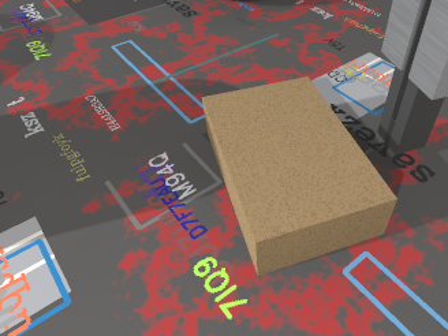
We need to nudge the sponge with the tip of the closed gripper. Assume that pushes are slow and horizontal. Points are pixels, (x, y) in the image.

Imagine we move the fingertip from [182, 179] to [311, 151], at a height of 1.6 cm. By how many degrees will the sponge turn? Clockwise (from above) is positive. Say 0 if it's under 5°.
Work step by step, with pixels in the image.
In the image, it goes mostly right.
The center of mass is at [286, 161]. Projected to the push's height, it's at [286, 156].
The push's line passes through the center of mass.
Pushing right, through the center of mass, slides it with almost no turn.
Answer: 0
